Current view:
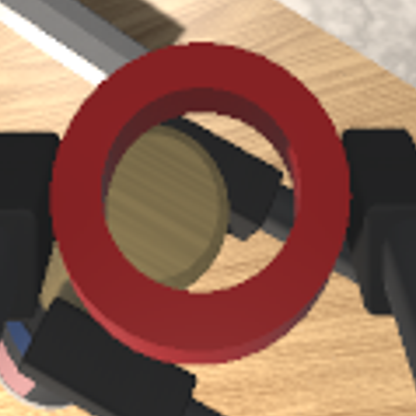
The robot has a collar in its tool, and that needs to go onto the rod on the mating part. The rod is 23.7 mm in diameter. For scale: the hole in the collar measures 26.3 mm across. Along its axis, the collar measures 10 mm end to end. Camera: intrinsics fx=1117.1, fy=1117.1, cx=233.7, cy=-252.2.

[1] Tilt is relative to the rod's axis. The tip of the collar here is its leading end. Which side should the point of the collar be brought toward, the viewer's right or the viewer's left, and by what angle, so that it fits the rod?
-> The viewer's left, 12.1°
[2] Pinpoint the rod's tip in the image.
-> (151, 204)
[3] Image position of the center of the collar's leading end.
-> (201, 206)
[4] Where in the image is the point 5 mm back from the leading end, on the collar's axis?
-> (201, 195)
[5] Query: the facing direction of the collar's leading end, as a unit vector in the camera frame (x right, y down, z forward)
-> [-0.02, 0.62, 0.78]
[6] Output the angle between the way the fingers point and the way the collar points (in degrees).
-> 41.2 degrees
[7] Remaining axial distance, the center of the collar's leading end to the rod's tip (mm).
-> 4 mm
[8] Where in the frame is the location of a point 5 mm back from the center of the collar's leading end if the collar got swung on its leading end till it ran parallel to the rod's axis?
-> (208, 197)
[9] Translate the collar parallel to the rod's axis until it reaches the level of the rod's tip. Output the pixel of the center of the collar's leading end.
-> (194, 213)
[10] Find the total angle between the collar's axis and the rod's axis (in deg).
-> 12.6 degrees
